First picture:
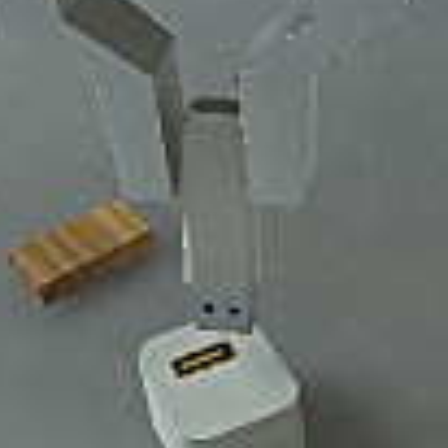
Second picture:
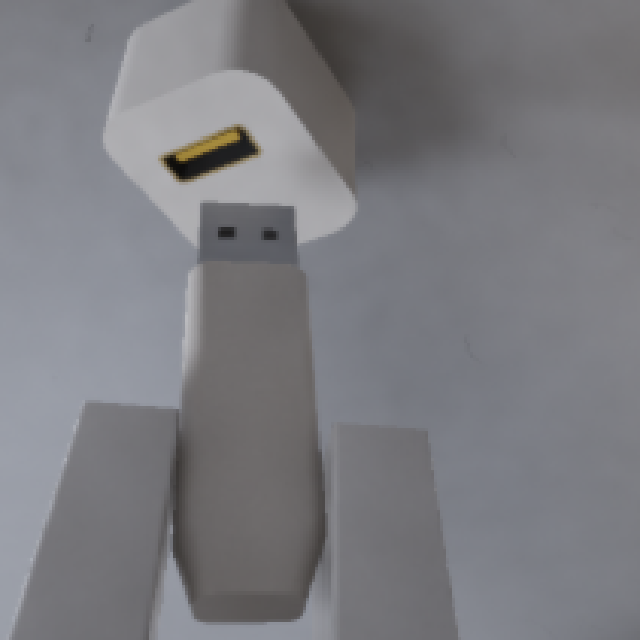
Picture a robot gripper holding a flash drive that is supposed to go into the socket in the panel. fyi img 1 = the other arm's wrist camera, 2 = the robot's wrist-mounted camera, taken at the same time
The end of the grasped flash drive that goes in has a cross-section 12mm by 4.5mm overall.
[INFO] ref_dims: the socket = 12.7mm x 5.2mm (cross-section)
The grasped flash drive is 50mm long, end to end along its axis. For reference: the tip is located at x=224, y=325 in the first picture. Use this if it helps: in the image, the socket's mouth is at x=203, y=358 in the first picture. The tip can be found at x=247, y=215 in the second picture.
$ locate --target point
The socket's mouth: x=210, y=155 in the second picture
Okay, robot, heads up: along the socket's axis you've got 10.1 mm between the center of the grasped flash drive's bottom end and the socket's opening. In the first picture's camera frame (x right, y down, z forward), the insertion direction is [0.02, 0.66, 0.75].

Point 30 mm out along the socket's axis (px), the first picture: x=183, y=246
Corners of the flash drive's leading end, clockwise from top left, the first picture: x=198, y=315, x=256, y=322, x=251, y=336, x=192, y=329
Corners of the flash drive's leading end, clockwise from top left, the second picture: x=200, y=200, x=295, y=204, x=291, y=230, x=199, y=226
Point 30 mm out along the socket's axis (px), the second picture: x=182, y=338
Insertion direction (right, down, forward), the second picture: [0.02, -0.71, 0.70]
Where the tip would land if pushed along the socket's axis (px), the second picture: x=252, y=161
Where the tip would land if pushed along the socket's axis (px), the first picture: x=230, y=361

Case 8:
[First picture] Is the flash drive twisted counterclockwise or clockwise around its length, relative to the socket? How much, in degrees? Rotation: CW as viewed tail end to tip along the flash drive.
Clockwise, 35°

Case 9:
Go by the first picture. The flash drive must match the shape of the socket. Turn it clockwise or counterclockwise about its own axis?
Counterclockwise

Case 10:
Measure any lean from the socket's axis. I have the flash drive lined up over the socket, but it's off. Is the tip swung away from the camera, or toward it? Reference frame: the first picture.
Toward the camera.

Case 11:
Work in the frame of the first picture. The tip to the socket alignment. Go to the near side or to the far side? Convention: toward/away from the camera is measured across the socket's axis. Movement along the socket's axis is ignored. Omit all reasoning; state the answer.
Far side

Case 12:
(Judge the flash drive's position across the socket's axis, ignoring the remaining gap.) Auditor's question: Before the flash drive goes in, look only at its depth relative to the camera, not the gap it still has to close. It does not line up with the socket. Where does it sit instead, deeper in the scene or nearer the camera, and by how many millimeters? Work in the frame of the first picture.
Nearer the camera, 2.3 mm

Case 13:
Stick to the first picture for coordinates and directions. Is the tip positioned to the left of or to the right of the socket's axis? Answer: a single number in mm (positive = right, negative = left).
5.3

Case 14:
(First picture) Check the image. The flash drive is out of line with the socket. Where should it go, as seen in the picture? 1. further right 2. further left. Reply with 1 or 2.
2

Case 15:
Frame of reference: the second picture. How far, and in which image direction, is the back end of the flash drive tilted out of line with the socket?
4° to the right

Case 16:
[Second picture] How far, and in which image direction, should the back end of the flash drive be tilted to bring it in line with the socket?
4° to the left
